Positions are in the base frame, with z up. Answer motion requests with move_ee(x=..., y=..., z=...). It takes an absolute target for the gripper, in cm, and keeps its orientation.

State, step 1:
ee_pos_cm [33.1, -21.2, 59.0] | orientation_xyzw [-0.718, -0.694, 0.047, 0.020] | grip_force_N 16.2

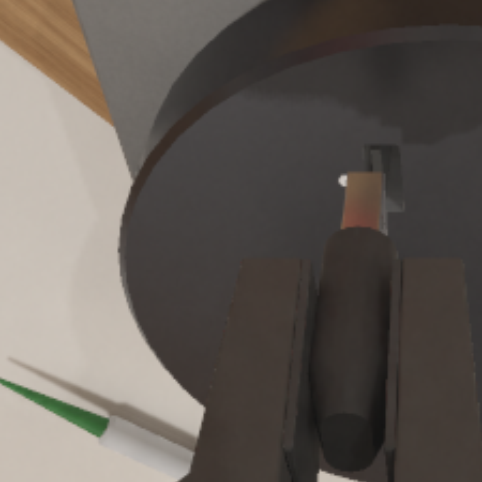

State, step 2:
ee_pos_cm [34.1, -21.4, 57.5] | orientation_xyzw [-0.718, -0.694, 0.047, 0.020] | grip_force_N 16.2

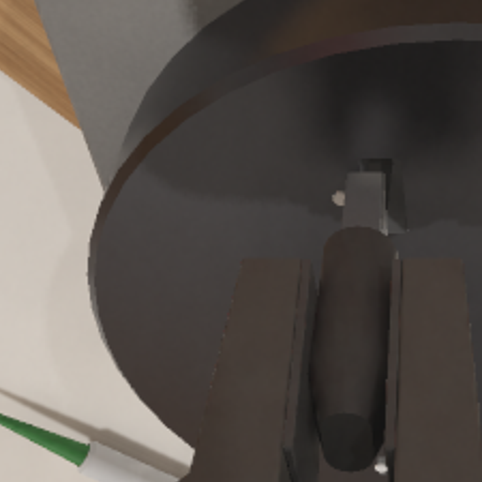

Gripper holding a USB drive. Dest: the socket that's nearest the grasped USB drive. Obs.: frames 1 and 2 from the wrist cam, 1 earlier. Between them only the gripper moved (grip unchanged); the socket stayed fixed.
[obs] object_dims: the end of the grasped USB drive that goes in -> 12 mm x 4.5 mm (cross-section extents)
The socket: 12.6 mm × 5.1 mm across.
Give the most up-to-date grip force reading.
16.2 N
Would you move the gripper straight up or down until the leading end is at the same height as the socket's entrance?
move_ee(x=34.1, y=-21.4, z=57.4)
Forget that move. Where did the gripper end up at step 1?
[33.1, -21.2, 59.0]
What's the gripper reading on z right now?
57.5 cm
